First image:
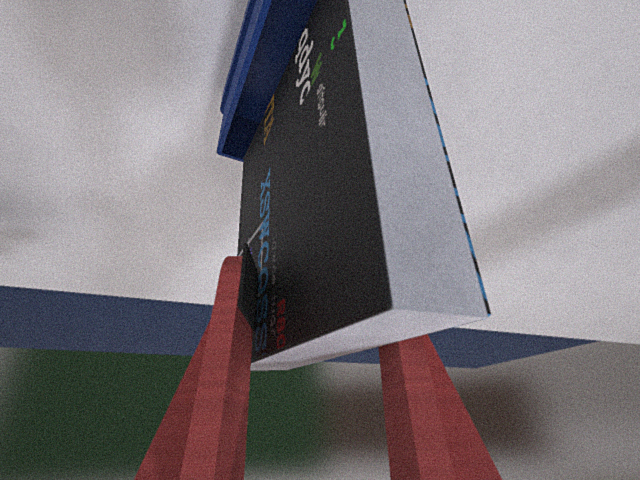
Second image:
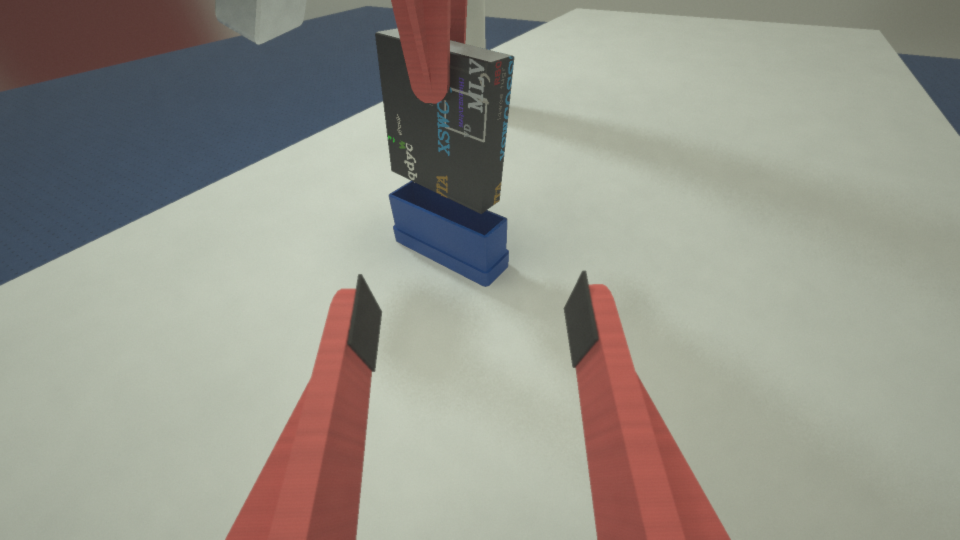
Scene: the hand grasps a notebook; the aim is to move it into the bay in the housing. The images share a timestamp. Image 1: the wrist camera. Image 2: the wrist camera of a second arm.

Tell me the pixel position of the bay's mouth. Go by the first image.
(275,88)
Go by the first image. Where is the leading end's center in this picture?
(304,95)
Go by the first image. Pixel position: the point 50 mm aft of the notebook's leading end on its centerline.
(309,213)
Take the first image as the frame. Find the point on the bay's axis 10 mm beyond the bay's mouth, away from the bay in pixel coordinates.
(273,105)
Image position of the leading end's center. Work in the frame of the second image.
(443,186)
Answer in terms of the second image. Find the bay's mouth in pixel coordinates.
(445,205)
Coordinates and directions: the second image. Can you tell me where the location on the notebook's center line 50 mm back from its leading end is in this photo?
(442,116)
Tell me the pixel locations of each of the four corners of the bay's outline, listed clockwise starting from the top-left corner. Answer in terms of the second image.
(391,194), (412,181), (504,218), (484,235)
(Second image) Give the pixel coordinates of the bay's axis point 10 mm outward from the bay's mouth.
(443,193)
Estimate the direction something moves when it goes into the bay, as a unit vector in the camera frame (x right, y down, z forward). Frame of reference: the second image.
[0.02, 0.72, 0.69]
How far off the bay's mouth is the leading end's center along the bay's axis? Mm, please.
9 mm
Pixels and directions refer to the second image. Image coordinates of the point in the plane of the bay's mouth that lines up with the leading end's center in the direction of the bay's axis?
(444,196)
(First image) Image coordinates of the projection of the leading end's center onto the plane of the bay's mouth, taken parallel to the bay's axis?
(304,79)
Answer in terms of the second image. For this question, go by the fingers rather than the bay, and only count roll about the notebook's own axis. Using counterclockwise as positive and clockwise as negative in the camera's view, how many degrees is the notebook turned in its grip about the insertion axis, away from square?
-27°
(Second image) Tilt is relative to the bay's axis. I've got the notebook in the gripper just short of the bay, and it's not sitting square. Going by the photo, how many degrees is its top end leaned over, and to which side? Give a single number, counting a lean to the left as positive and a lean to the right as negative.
-4°
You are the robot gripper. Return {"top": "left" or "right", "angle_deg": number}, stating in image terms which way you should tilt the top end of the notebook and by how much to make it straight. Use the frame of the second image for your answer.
{"top": "left", "angle_deg": 4}
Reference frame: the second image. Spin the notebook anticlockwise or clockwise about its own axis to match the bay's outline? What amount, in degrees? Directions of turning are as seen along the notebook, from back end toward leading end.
anticlockwise, 1°
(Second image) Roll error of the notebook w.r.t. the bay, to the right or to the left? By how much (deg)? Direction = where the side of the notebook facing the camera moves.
left, 1°
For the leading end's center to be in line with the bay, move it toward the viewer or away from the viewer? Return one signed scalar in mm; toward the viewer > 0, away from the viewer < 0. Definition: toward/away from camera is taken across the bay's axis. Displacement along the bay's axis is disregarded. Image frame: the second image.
12
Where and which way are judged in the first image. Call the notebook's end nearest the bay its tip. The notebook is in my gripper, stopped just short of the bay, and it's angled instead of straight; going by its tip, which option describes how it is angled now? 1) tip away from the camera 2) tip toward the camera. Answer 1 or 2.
2
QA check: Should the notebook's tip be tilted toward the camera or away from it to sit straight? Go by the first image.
The tip should be tilted 4° away from the camera.
